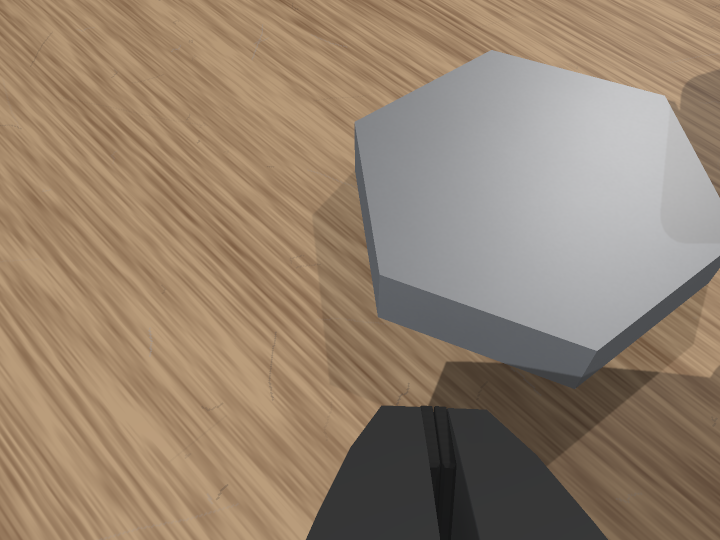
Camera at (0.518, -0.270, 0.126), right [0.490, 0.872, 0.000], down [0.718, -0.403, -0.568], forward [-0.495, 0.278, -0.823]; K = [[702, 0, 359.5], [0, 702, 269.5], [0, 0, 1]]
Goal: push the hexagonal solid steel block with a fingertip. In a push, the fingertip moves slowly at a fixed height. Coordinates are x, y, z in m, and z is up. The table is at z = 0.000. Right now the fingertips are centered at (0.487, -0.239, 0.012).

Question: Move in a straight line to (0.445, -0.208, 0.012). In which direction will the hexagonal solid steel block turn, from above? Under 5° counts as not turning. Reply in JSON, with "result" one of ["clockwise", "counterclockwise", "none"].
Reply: {"result": "clockwise"}

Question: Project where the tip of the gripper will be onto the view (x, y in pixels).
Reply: (445, 208)

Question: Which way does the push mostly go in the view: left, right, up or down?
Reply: up

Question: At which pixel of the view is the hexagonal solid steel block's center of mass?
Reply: (528, 200)

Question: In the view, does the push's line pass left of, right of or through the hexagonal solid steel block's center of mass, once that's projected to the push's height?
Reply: Left of it
